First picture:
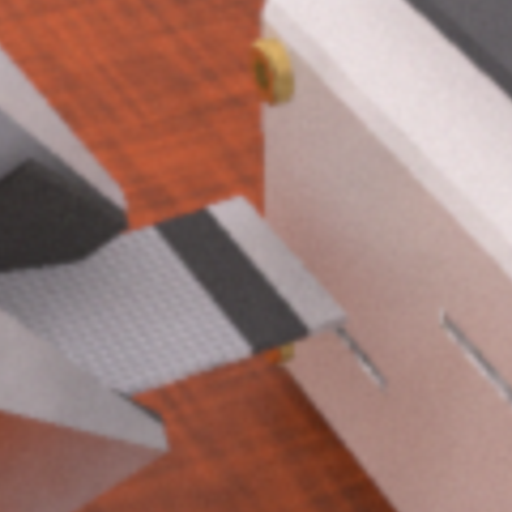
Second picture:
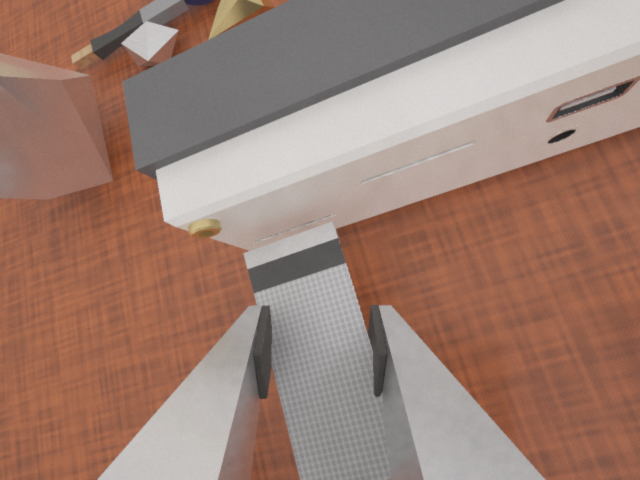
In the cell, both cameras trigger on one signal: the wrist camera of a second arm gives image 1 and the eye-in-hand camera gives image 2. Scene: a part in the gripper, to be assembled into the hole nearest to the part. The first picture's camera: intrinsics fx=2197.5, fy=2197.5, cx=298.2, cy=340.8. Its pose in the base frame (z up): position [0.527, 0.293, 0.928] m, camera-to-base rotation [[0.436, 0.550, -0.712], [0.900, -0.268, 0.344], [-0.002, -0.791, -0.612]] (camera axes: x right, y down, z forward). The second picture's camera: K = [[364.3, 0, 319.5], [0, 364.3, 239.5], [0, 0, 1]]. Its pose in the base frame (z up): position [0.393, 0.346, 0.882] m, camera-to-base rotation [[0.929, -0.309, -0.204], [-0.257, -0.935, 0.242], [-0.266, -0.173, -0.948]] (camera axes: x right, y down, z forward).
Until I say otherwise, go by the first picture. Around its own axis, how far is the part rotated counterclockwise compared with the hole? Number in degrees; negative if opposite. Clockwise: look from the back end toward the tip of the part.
1
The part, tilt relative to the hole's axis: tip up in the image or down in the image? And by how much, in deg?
up, 2°
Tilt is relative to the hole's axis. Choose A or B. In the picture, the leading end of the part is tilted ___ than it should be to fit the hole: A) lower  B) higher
B
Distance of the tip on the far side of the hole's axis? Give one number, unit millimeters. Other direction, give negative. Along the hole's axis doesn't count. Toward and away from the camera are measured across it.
-7.6
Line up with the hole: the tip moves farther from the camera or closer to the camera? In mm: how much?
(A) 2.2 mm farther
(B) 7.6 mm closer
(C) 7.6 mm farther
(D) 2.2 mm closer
C
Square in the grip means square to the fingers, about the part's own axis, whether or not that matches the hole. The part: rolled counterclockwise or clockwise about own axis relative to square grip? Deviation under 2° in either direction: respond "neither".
counterclockwise
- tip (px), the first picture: [293, 257]
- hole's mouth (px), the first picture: [331, 321]
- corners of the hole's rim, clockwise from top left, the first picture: [281, 254], [385, 380], [384, 392], [281, 266]
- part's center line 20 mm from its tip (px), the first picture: [105, 318]
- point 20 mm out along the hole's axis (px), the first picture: [150, 374]
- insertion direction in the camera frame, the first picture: [0.90, -0.27, 0.34]
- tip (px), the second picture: [287, 238]
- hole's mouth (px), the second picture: [292, 229]
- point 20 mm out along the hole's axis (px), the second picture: [311, 302]
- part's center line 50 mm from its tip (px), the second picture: [350, 464]
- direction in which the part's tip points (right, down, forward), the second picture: [-0.28, -0.94, 0.21]
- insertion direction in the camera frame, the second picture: [-0.26, -0.94, 0.24]
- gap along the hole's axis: 4.9 mm
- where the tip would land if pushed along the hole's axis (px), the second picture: [282, 218]
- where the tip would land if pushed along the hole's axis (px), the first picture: [338, 244]
